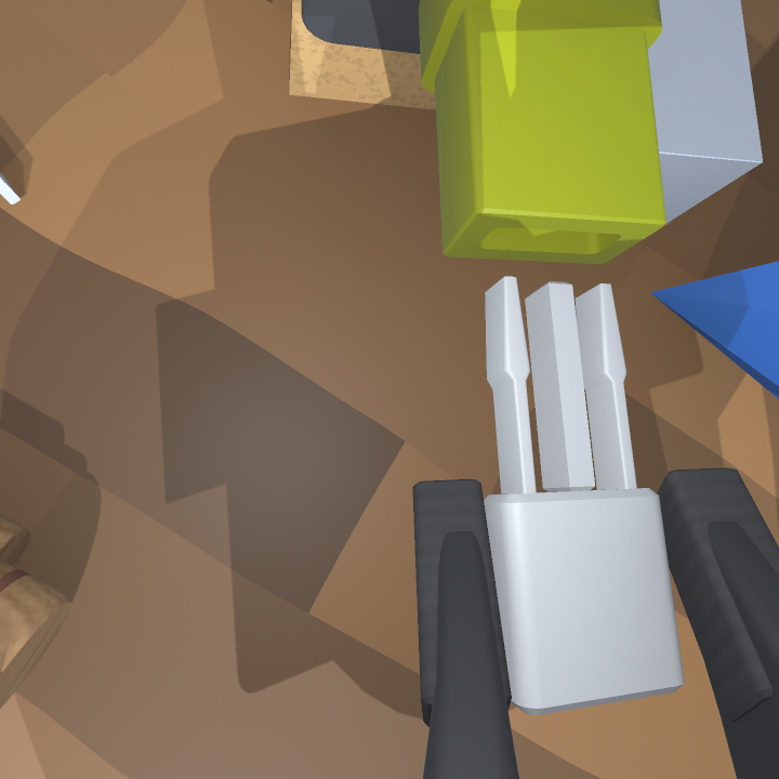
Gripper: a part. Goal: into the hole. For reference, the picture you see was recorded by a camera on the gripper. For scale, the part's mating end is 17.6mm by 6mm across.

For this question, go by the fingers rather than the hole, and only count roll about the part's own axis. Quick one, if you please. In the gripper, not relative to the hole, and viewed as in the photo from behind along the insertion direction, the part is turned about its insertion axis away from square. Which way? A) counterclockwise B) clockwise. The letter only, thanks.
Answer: B

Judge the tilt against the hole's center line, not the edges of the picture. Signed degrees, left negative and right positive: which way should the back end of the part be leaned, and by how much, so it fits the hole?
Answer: -2°

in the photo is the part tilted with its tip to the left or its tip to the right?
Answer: left

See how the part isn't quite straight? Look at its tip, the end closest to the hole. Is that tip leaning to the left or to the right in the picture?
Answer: Left

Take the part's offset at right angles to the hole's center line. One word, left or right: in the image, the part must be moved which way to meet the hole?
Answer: right

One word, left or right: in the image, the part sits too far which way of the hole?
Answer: left

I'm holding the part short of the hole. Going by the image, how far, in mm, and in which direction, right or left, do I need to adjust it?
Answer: 1 mm, right

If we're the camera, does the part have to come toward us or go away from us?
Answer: away from us

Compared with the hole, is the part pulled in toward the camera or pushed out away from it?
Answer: Pulled in

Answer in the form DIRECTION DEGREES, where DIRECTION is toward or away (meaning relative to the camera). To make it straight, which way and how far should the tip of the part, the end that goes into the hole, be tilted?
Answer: toward 2

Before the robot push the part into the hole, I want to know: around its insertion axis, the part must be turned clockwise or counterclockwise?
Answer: Counterclockwise

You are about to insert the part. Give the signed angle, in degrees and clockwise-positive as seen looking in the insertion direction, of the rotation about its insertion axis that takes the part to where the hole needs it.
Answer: -5°
